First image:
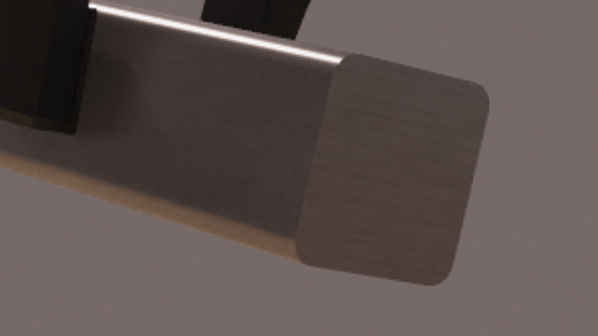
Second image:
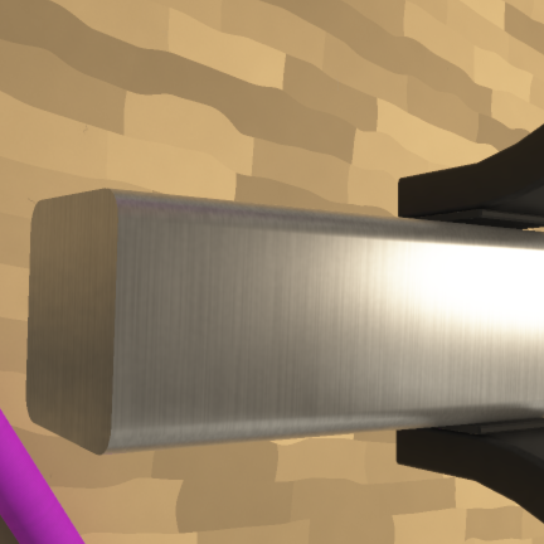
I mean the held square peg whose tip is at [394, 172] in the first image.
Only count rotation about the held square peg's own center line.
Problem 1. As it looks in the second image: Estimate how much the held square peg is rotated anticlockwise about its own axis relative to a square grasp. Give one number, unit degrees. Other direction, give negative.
-3
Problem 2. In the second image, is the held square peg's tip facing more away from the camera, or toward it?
toward
